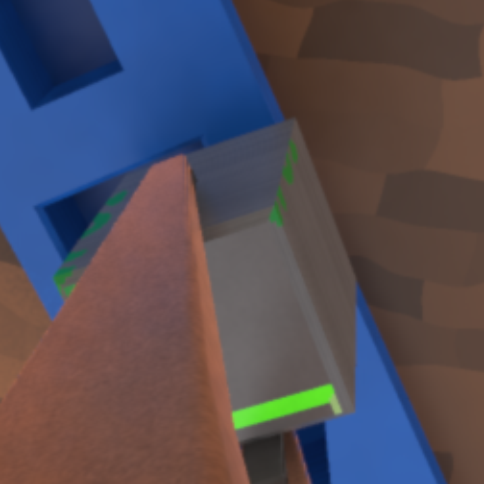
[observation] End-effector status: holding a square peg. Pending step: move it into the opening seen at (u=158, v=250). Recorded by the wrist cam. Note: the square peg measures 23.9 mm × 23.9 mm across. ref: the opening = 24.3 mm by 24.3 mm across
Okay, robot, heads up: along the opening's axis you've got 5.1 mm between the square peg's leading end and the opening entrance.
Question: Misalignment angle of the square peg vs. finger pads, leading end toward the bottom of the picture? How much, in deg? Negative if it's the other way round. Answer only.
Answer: 1

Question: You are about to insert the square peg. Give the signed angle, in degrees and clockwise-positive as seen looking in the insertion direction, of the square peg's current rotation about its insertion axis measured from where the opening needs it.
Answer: +3°

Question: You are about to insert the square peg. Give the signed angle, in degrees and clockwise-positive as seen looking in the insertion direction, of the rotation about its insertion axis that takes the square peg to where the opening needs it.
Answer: -3°

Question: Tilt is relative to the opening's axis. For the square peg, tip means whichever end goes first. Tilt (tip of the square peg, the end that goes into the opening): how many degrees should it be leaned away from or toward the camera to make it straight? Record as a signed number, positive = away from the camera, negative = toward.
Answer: 2°

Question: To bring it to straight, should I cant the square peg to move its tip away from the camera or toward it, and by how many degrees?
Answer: Tip away from the camera, 2°

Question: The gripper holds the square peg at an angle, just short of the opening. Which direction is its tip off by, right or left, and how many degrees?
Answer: Right, 5 degrees

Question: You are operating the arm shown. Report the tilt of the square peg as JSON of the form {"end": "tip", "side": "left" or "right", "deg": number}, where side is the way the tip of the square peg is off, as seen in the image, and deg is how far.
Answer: {"end": "tip", "side": "right", "deg": 5}

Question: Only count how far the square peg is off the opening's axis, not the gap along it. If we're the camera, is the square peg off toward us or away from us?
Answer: toward us

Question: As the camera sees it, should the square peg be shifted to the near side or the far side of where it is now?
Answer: the far side

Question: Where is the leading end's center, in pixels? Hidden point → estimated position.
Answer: (243, 224)

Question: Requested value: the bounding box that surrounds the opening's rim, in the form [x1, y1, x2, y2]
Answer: [41, 141, 271, 353]

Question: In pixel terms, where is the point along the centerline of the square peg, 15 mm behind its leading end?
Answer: (228, 270)

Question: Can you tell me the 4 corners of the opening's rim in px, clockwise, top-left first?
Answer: (41, 209), (200, 141), (271, 291), (118, 353)

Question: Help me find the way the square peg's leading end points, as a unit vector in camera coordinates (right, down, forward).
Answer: [0.07, -0.29, 0.95]

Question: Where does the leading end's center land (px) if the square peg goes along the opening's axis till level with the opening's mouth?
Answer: (243, 211)

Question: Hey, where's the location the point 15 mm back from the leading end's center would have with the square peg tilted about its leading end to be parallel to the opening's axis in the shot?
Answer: (240, 268)
